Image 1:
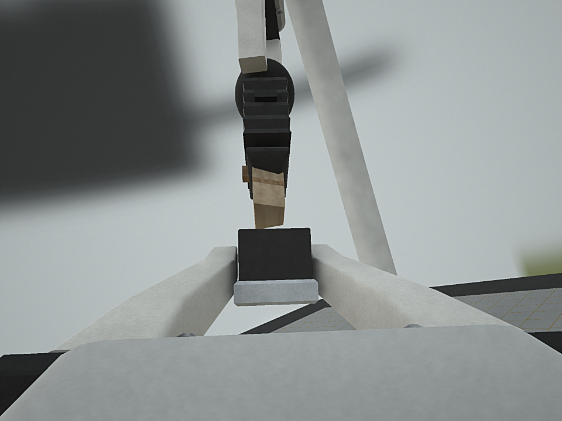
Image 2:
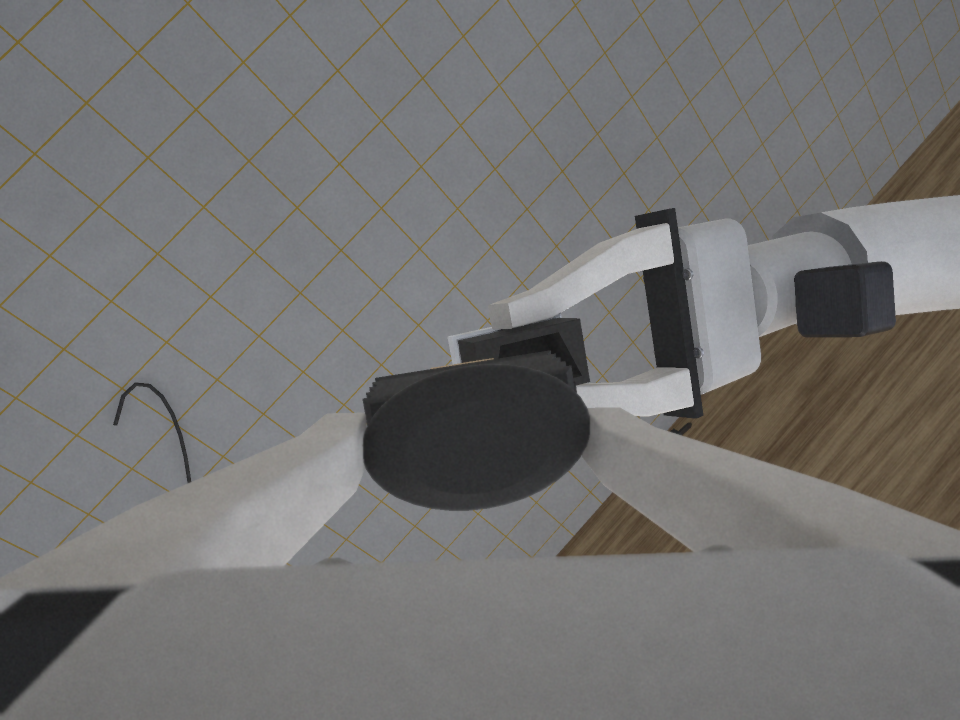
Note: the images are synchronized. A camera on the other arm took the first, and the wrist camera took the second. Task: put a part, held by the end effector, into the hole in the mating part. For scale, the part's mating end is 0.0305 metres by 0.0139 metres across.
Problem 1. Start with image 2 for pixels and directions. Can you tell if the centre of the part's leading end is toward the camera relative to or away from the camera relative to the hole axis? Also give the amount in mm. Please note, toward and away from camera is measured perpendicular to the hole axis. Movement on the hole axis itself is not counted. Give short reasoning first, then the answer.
Image 2: leading end at (465, 383), hole at (534, 363)
Image 1: leading end at (269, 217), hole at (271, 233)
Let g be the gap along the axis, d the offset away from image 2's camera, and s the offset downward in image 2
s ≈ 12.0 mm
In image 2 it looks -20.7 mm out along the axis: 0.43 g + 0.9 d - 0.05 s = -20.7
In image 1 it looks 7.7 mm out along the axis: 1.0 g + 0.08 d - 0.03 s = 7.7
Solving: g = 10.2 mm, d = -27.2 mm
=> toward, 27.2 mm
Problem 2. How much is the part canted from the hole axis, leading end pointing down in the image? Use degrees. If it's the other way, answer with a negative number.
-7
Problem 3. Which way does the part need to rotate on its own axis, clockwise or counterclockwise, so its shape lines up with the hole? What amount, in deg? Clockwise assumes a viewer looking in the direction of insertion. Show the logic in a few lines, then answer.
Across its leading end, its midline runs from (422, 390) to (508, 376)
Matched to the hole, that would run from (422, 391) to (507, 375)
So it's rolled about 2° clockwise
=> counterclockwise, 2 deg
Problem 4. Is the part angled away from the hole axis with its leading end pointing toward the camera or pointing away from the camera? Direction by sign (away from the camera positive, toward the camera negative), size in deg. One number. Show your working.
Leading end at (465, 383)
50 mm back along its center line: (472, 417)
If it were straight, that would be at (530, 404)
The difference has a component of 49.8 px toward the camera
At about 3.66 px/mm, that's 49.8 / 3.66 = 13.6 mm
Its tail end leans asin(13.6 / 50) = 16° that way, so its leading end points away from the camera
=> 16
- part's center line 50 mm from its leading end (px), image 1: (266, 128)
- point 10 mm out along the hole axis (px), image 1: (270, 207)
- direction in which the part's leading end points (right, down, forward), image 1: [0.05, 0.90, -0.43]
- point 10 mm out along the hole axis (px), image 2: (546, 365)
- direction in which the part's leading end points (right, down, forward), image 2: [-0.06, -0.13, 0.99]
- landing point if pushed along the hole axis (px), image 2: (455, 380)
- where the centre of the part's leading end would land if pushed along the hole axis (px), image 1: (269, 239)
